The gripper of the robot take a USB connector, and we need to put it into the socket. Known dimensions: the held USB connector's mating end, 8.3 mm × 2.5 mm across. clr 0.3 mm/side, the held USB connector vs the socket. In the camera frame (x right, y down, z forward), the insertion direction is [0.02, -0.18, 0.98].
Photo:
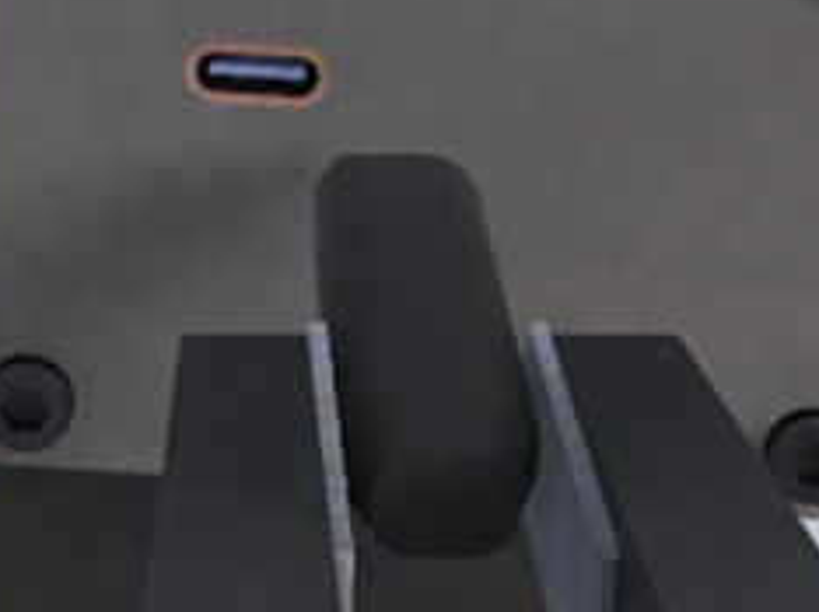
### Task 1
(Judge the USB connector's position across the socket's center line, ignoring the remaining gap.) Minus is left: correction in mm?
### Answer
-8 mm
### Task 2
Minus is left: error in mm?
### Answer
8 mm
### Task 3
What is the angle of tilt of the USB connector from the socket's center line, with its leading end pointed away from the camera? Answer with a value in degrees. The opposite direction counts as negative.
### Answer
0
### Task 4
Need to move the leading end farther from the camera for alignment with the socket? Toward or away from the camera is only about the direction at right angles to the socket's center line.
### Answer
no
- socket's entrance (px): (257, 74)
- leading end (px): (388, 170)
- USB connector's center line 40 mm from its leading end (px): (434, 452)
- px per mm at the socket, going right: 14.1
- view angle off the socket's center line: 18°
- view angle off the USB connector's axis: 21°
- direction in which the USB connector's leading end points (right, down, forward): [0.02, -0.17, 0.98]
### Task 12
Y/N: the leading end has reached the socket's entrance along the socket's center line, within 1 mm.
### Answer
no
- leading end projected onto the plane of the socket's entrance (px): (380, 122)
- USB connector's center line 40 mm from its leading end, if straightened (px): (438, 453)
